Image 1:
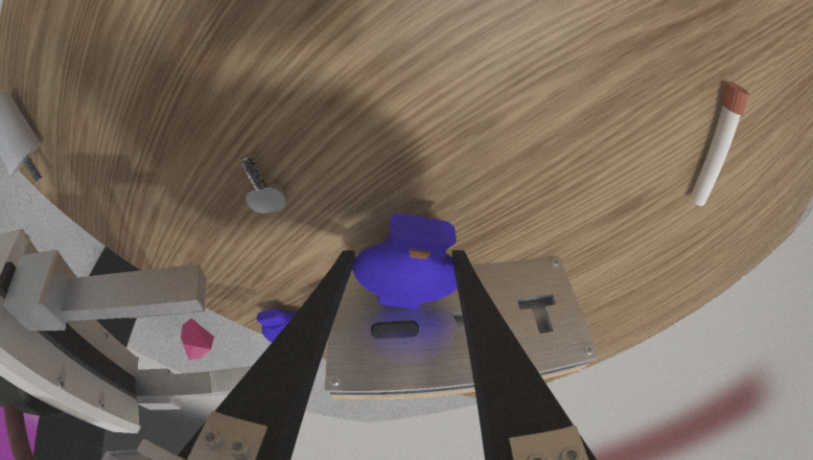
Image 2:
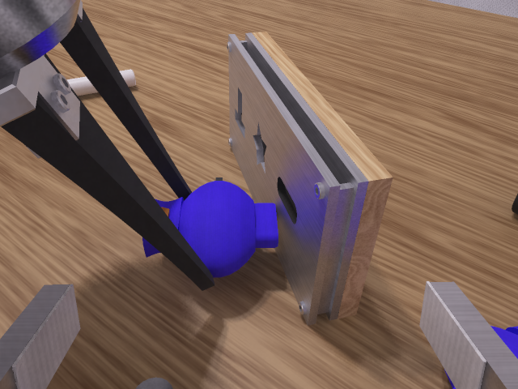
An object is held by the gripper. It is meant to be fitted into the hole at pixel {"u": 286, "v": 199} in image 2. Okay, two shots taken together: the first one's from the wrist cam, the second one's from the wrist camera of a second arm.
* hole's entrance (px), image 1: (394, 329)
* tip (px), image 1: (398, 300)
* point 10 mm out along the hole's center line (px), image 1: (393, 321)
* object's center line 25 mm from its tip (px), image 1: (407, 275)
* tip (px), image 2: (276, 224)
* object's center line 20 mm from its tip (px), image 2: (233, 225)
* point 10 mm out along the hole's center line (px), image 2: (264, 203)
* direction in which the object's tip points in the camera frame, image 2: [1.00, -0.01, 0.04]
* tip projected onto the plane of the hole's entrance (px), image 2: (282, 223)
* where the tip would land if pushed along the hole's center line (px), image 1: (398, 303)

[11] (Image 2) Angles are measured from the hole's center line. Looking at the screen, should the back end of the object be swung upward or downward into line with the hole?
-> downward

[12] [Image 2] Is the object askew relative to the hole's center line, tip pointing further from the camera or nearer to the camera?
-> nearer

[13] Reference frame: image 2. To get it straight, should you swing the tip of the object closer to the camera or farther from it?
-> farther

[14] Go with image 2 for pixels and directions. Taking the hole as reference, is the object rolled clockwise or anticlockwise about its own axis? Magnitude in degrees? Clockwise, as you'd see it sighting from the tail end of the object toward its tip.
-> 4° clockwise

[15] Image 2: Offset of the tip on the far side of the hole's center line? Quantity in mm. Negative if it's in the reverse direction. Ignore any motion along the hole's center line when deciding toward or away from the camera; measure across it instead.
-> +13
